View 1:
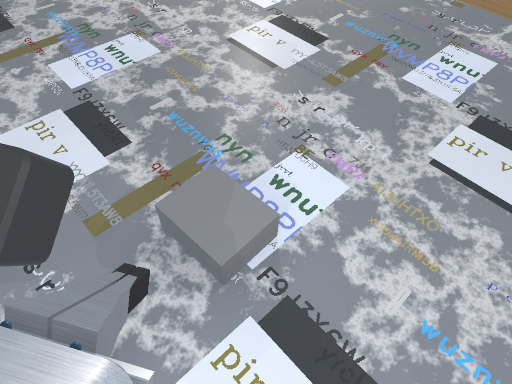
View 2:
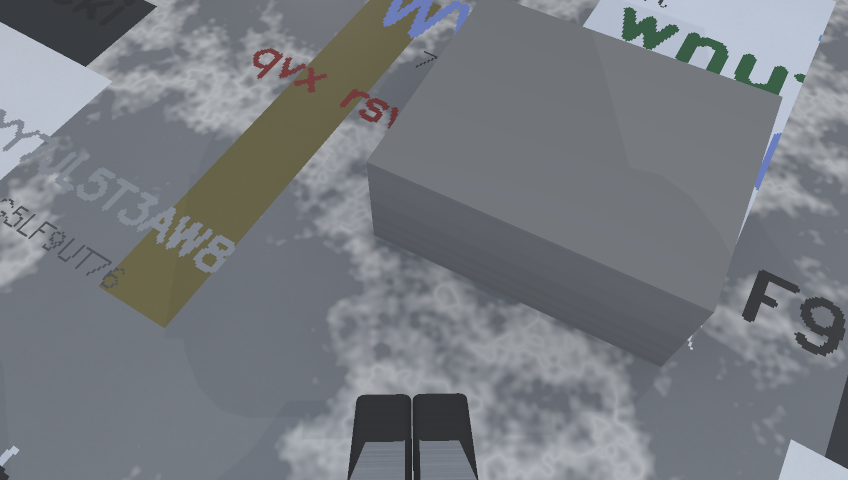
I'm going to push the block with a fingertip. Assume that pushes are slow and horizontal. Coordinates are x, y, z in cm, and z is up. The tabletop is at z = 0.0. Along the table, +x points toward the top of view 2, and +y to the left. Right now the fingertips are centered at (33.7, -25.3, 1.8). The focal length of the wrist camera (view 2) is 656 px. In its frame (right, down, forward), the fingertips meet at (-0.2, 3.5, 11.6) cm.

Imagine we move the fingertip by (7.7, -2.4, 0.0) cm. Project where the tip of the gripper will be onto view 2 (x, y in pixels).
(516, 105)

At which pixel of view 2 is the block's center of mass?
(568, 169)

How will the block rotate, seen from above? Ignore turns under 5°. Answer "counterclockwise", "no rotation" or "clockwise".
clockwise
